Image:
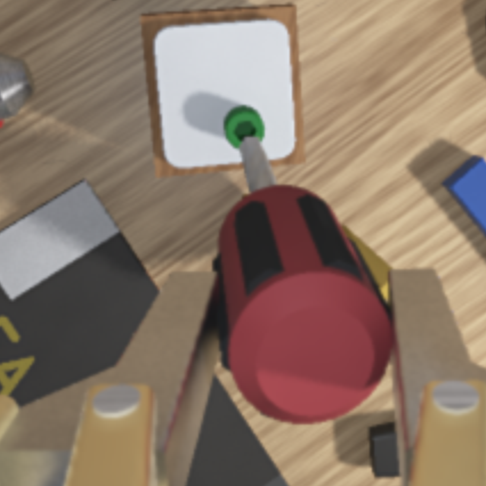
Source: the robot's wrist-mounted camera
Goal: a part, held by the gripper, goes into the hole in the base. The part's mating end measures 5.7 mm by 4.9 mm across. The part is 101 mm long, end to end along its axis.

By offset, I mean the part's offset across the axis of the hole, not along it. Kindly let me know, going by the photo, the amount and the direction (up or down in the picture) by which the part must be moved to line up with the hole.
Down, 1.9 mm
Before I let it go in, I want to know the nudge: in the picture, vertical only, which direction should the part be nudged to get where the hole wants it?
Down
